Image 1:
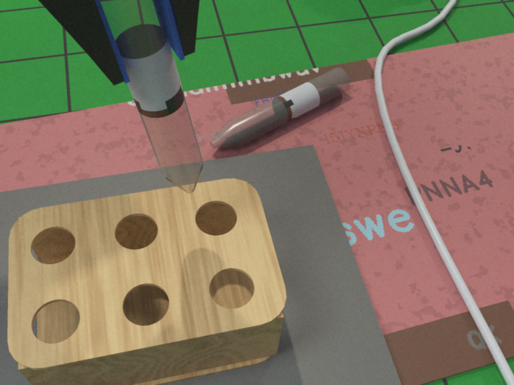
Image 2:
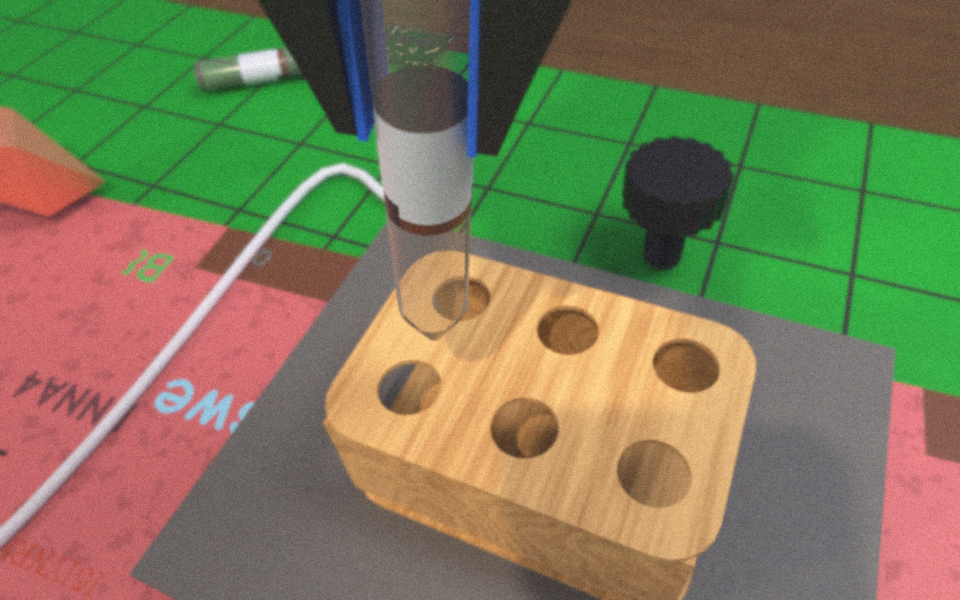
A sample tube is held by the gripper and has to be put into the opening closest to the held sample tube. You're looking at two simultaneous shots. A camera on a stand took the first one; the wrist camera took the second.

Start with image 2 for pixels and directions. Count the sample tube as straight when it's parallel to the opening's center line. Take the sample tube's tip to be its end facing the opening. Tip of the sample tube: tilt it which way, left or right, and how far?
4° to the right
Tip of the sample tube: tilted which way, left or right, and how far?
4° to the left
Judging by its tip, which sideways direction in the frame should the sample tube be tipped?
Right
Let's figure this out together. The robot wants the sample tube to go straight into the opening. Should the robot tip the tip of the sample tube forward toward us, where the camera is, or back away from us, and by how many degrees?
Forward toward us, 8 degrees.
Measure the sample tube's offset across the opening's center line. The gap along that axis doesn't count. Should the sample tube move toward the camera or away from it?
away
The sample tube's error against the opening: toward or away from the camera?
Toward
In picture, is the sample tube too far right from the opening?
Yes
